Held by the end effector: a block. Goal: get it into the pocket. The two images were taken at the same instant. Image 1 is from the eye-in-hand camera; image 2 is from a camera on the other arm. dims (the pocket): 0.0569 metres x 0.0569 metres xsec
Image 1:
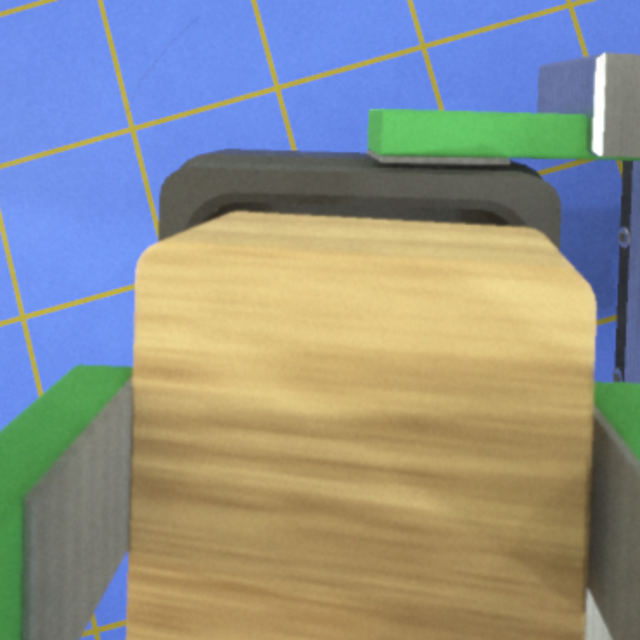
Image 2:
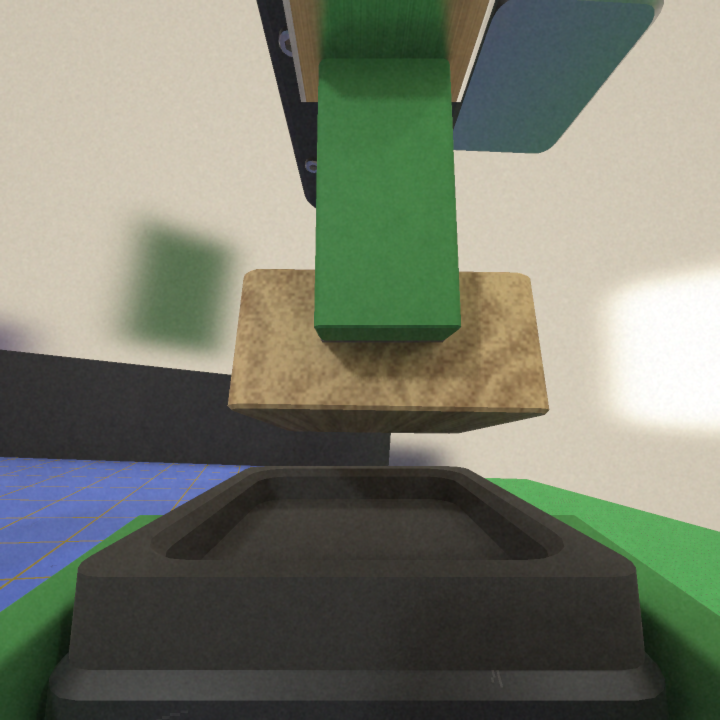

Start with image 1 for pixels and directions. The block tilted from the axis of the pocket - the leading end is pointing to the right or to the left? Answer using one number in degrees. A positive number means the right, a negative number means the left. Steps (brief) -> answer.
Leading end at (372, 387)
20 mm back along its center line: (349, 471)
If it were straight, that would be at (375, 476)
The difference has a component of 25.9 px to the left
At about 9.08 px/mm, that's 25.9 / 9.08 = 2.9 mm
Its tail end leans asin(2.9 / 20) = 8° that way, so its leading end points to the right
Answer: +8

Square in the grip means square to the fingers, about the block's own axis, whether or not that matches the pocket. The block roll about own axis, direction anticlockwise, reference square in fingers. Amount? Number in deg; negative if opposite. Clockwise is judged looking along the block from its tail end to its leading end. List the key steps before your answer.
Across its leading end, its midline runs from (216, 371) to (544, 405)
Square in the fingers, that would run from (216, 371) to (544, 405)
So it's rolled about 0°
Answer: 0

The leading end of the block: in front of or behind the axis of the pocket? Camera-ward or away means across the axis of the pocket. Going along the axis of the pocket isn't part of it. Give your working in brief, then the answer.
Image 1: leading end at (372, 387), pocket at (354, 371)
Image 2: leading end at (378, 425), pocket at (356, 494)
Let g be the gap along the axis, d the offset away from image 1's camera, and s the offset to the right in image 1
s ≈ 2.8 mm
In image 1 it looks 2.1 mm out along the axis: 0.42 g + 0.91 d - 0.03 s = 2.1
In image 2 it looks 14.0 mm out along the axis: 0.97 g - 0.01 d - 0.25 s = 14.0
Solving: g = 15.1 mm, d = -4.6 mm
Answer: In front

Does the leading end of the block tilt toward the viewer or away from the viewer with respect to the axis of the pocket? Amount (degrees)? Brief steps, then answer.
Leading end at (372, 387)
20 mm back along its center line: (349, 471)
If it were straight, that would be at (375, 476)
The difference has a component of 3.3 px toward the viewer
At about 8.95 px/mm, that's 3.3 / 8.95 = 0.4 mm
Its tail end leans asin(0.4 / 20) = 1° that way, so its leading end points away from the viewer
Answer: Away, 1°
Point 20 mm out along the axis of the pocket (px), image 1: (352, 438)
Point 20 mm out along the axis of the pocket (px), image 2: (356, 402)
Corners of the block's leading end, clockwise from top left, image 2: (224, 407), (554, 412), (456, 433), (289, 431)
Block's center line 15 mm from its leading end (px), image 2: (378, 358)
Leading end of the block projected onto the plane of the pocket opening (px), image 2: (379, 498)
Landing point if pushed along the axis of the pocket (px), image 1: (371, 344)
